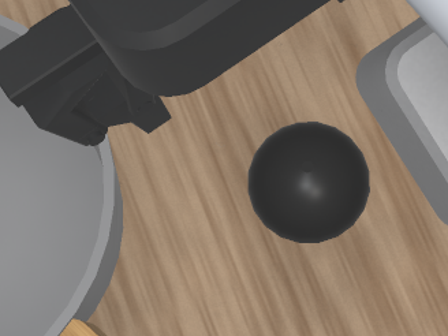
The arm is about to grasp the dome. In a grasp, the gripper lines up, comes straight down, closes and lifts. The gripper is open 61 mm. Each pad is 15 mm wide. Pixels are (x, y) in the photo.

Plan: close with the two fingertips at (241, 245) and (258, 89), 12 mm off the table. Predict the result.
It slips out as the fingers close.
